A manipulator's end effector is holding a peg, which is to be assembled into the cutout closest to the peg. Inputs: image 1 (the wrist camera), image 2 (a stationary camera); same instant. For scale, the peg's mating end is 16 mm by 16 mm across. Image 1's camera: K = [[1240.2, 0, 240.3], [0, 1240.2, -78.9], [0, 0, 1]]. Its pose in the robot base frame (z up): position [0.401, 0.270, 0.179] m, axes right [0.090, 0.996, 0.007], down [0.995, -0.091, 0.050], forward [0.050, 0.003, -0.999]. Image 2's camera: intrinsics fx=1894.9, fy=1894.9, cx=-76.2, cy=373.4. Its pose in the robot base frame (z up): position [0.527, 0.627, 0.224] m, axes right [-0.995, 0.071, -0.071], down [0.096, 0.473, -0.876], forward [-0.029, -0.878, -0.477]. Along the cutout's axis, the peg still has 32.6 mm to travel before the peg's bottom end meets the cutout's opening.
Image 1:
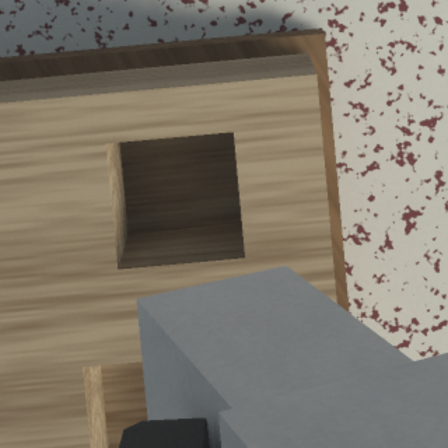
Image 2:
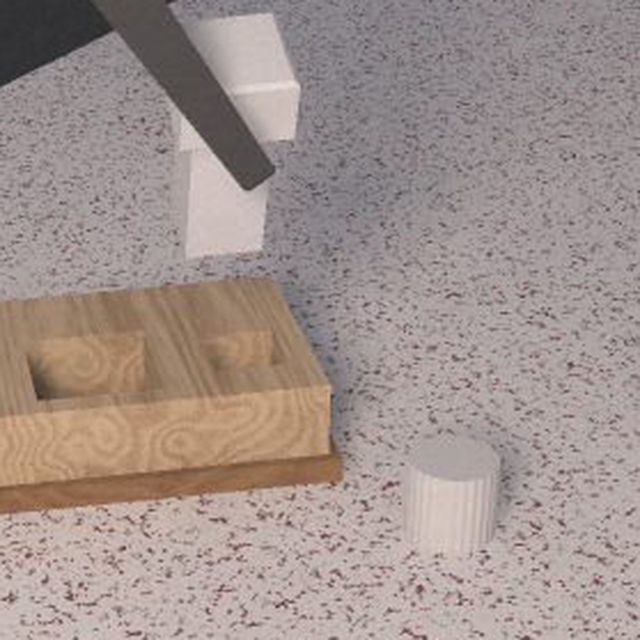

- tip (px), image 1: [218, 357]
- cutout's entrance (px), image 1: [175, 201]
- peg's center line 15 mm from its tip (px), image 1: [275, 418]
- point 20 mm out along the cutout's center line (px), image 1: [167, 250]
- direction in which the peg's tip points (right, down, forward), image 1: [-0.36, -0.03, 0.93]
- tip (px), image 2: [215, 228]
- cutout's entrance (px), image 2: [244, 349]
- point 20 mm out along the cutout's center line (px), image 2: [245, 268]
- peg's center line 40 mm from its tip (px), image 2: [227, 83]
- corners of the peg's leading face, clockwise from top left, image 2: [171, 206], [245, 198], [261, 251], [185, 259]
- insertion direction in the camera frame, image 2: [0.07, 0.88, 0.48]
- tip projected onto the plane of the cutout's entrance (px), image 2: [215, 364]
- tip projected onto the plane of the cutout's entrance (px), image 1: [221, 255]

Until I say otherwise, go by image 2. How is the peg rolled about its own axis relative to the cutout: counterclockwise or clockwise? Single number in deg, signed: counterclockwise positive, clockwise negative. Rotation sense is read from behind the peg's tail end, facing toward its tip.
0.0

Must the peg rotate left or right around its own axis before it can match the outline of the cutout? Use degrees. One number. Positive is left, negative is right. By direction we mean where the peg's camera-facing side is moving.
0.0

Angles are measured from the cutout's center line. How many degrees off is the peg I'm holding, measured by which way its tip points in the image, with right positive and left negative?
-3.3°

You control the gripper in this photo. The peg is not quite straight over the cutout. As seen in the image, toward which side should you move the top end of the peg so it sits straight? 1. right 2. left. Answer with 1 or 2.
2

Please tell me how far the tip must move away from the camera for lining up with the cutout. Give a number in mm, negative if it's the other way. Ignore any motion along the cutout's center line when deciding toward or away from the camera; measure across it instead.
7

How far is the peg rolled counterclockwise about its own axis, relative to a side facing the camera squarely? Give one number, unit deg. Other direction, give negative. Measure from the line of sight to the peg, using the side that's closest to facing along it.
14.4

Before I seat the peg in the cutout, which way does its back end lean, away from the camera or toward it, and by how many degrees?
Toward the camera, by 20.2 degrees.

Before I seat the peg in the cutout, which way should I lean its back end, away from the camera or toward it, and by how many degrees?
Away from the camera, by 20.2 degrees.

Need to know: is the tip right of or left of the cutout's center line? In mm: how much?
left, 6 mm
